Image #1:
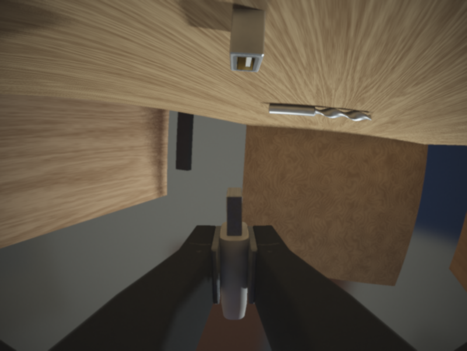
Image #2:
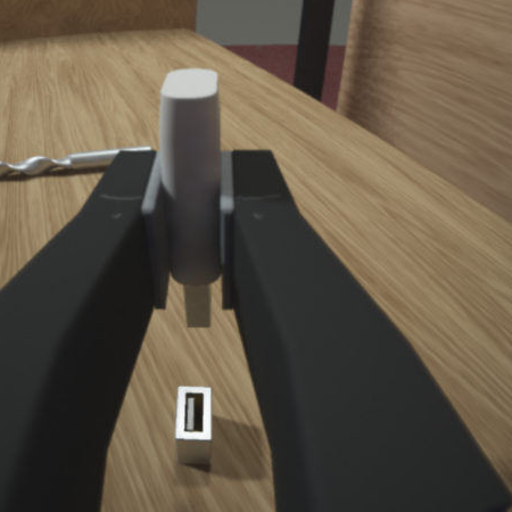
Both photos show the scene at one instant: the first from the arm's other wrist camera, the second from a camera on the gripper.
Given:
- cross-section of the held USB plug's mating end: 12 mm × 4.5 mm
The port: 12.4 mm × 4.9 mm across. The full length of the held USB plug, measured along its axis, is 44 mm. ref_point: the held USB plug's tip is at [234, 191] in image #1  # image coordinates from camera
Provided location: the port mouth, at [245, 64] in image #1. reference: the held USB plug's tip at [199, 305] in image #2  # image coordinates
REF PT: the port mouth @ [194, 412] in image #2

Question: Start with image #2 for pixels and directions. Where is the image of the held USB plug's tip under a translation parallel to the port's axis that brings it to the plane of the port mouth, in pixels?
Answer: [198, 408]
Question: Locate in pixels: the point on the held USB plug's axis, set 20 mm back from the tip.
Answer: [195, 221]
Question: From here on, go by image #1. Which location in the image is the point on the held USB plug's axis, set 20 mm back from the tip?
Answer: [234, 251]
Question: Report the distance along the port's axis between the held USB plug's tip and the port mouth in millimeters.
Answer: 37.9 mm
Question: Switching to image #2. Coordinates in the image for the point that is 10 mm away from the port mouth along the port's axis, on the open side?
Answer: [194, 390]
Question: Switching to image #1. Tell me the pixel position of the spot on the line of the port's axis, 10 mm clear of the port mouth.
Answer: [243, 96]
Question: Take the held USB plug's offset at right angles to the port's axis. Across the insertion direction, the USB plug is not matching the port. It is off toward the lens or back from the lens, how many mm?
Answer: Back from the lens, 1.1 mm.
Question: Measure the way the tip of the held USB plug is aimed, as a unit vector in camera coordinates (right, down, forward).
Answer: [0.00, -0.99, -0.15]
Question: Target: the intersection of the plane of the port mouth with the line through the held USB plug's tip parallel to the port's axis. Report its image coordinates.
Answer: [241, 64]
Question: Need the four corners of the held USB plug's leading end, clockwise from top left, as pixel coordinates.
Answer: [227, 187], [241, 187], [242, 195], [226, 195]
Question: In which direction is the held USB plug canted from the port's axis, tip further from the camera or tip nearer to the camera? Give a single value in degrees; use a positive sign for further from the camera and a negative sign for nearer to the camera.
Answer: 1
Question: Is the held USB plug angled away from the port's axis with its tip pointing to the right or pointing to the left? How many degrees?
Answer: 3° left
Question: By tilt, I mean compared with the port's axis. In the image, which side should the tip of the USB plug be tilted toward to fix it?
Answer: Right
